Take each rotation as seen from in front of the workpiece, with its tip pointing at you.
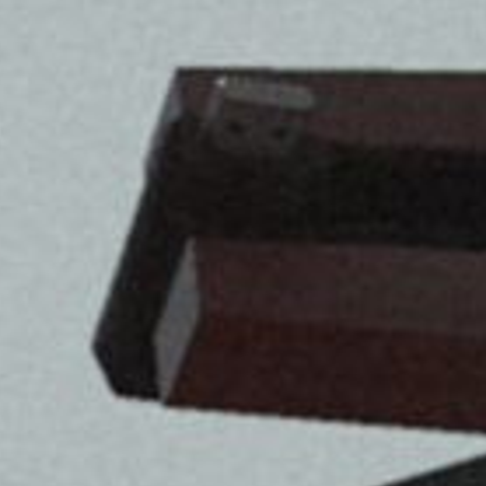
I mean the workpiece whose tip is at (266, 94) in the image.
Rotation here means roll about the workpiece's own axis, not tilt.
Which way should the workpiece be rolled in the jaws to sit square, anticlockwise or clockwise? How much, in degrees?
6 deg anticlockwise
